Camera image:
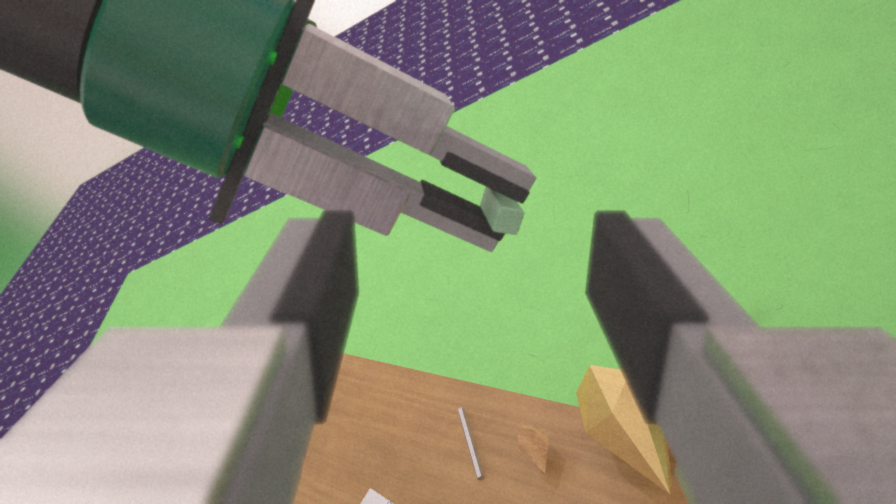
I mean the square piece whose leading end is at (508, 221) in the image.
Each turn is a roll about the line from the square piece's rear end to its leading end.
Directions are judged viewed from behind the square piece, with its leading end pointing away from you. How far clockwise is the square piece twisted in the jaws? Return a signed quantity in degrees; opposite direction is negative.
13

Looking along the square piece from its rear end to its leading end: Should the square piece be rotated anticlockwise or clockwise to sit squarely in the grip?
anticlockwise

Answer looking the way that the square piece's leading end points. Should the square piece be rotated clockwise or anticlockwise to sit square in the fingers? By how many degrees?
anticlockwise, 13 degrees

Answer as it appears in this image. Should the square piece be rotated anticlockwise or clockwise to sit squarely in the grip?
clockwise
